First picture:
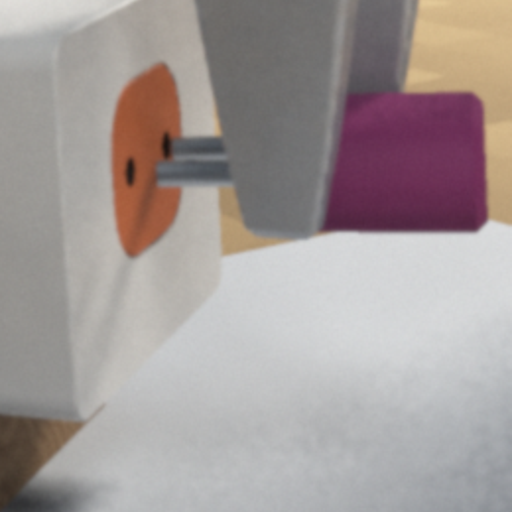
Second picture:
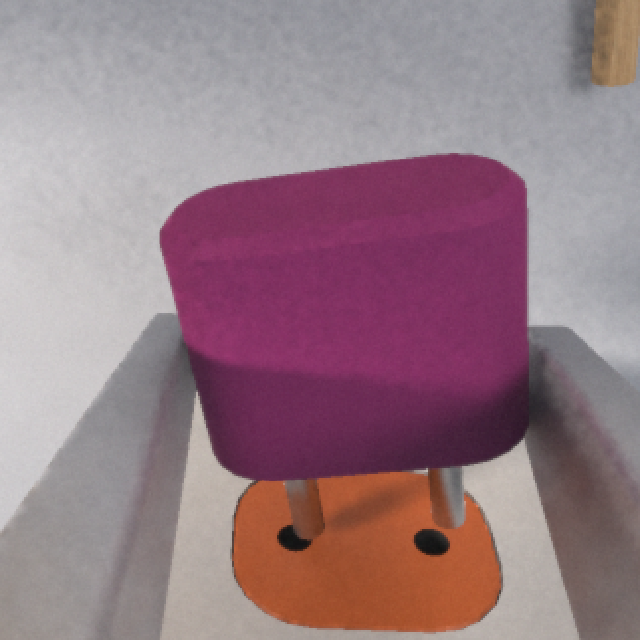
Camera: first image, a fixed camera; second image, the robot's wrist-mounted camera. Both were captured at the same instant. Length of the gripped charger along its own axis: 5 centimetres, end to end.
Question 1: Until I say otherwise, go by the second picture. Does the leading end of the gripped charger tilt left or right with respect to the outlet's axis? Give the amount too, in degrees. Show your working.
Leading end at (378, 524)
50 mm back along its center line: (335, 197)
If it were straight, that would be at (416, 192)
The difference has a component of 80.5 px left
At about 9.36 px/mm, that's 80.5 / 9.36 = 8.6 mm
Its tail end leans asin(8.6 / 50) = 10° that way, so its leading end points right
Final answer: Right, 10°

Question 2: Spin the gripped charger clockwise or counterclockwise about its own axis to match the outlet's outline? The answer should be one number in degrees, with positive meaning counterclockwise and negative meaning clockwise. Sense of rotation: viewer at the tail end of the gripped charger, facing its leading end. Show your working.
Across its leading end, its midline runs from (294, 531) to (464, 518)
Matched to the outlet, that would run from (294, 532) to (463, 516)
So it's rolled about 1° clockwise
Final answer: 1
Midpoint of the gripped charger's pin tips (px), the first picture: (163, 161)
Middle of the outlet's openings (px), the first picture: (148, 158)
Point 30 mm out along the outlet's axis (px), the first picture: (330, 165)
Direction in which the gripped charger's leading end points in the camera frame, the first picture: [-0.95, 0.04, 0.30]
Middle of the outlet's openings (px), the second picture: (363, 539)
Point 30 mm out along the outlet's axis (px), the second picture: (381, 366)
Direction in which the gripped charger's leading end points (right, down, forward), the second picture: [0.18, 0.85, 0.49]
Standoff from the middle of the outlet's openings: 3.1 mm
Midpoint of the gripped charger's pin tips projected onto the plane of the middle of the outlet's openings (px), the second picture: (376, 540)
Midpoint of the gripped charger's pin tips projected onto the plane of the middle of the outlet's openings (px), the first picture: (145, 160)

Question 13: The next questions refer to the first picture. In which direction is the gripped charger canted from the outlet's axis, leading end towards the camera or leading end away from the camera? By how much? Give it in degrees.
Towards, 10°

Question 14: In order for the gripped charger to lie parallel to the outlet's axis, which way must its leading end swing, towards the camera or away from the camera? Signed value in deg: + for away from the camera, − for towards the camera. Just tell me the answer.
10
